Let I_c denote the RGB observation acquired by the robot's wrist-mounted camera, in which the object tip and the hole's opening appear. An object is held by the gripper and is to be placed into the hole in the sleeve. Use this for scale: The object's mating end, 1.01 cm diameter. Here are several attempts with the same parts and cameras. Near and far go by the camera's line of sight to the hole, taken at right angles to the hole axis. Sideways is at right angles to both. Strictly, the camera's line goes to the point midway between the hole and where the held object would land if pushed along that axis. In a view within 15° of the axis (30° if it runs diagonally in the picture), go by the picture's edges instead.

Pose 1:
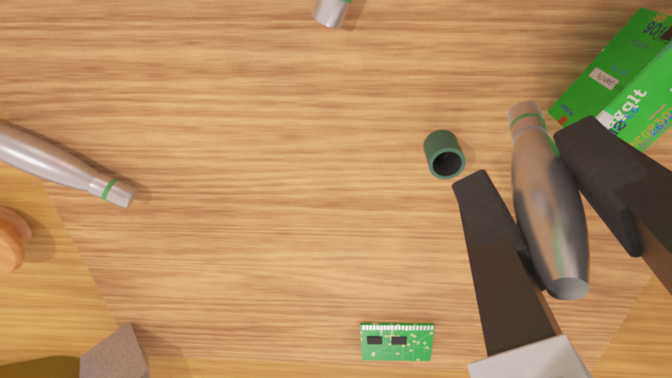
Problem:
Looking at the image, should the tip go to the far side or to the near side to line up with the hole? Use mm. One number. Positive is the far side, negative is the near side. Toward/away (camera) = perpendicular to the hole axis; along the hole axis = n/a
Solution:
3.9

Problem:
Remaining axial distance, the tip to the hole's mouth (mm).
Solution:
1.2 mm

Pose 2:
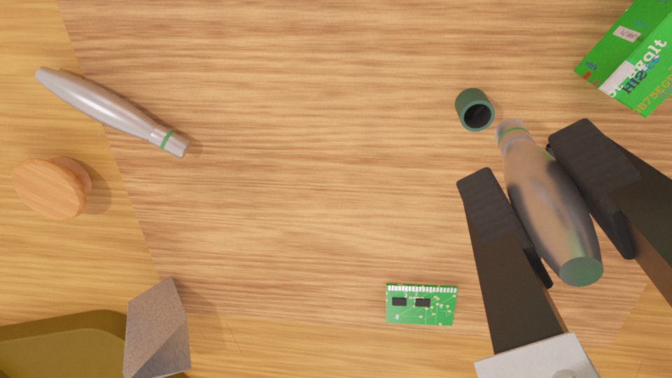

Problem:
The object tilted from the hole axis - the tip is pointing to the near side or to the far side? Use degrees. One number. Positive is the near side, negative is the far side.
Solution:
-5

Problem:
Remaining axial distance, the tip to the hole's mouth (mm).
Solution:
23.0 mm

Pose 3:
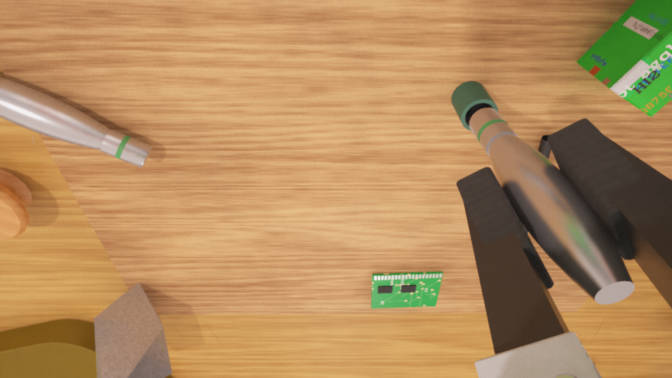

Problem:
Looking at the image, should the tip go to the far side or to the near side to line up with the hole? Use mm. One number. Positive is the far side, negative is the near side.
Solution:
5.4

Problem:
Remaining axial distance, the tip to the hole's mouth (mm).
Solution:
11.0 mm

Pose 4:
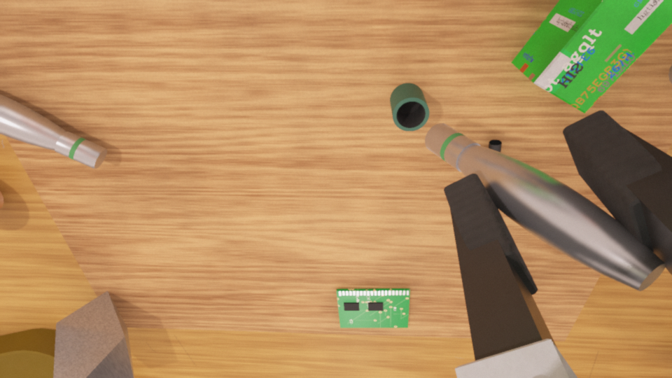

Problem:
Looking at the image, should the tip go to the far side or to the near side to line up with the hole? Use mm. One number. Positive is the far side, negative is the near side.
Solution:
-4.3

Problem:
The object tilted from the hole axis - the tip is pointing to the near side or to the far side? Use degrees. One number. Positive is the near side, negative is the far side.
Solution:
12

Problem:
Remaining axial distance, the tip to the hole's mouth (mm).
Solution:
13.6 mm

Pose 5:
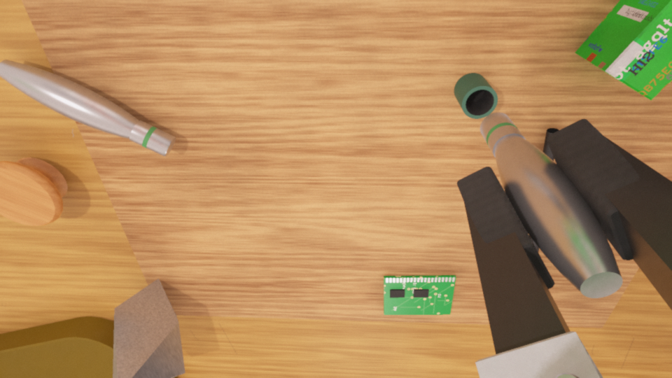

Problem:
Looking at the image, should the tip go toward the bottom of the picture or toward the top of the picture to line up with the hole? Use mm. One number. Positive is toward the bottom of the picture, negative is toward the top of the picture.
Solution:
0.0

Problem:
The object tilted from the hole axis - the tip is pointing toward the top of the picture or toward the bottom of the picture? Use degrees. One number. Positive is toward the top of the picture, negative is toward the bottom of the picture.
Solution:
0

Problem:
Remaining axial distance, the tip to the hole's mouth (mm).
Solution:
19.9 mm

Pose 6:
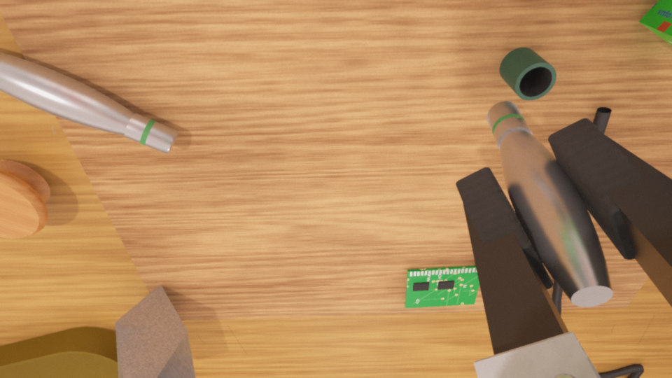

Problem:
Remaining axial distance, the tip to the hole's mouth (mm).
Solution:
7.2 mm
